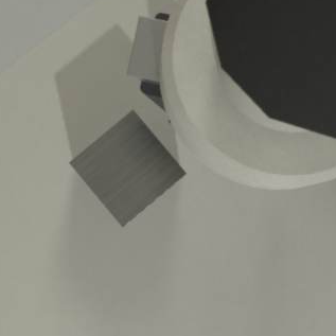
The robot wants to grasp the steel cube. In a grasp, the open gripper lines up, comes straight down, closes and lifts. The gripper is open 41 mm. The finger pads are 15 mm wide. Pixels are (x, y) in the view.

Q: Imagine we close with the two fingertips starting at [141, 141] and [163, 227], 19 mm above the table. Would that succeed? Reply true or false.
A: false
